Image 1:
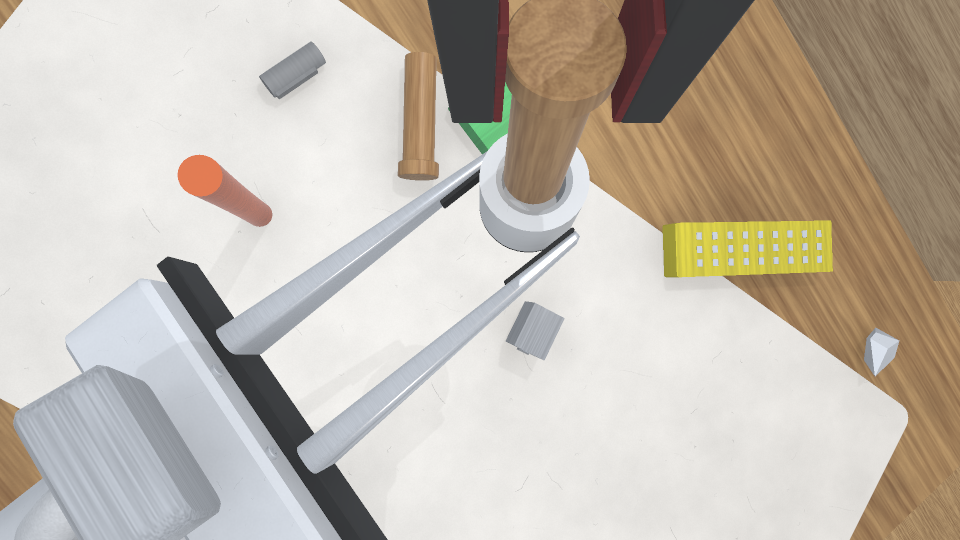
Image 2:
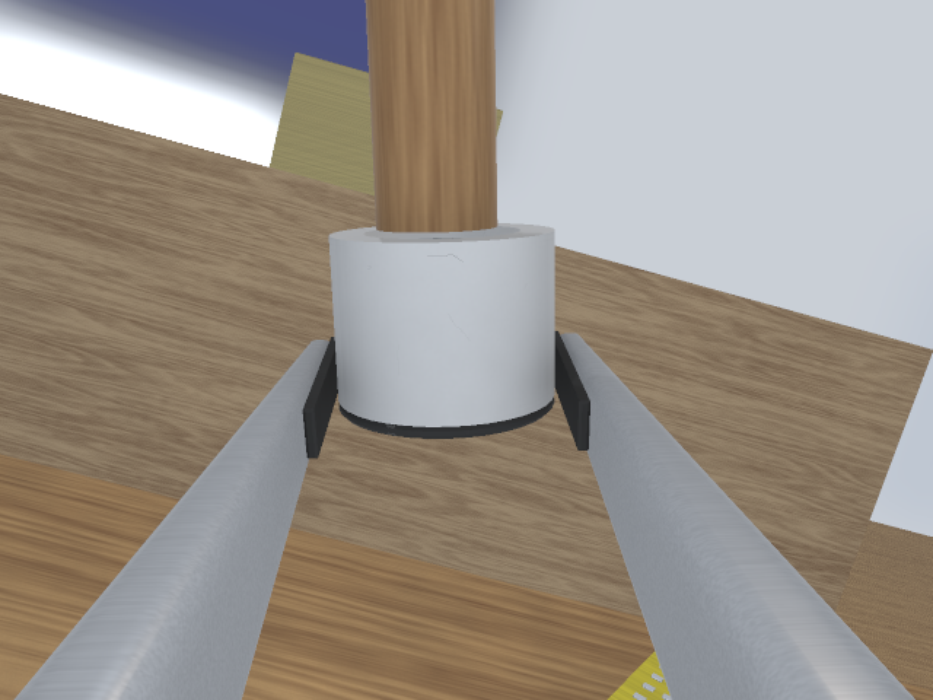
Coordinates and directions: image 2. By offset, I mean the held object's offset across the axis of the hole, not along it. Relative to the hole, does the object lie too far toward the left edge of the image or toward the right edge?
It lies too far toward the left edge.
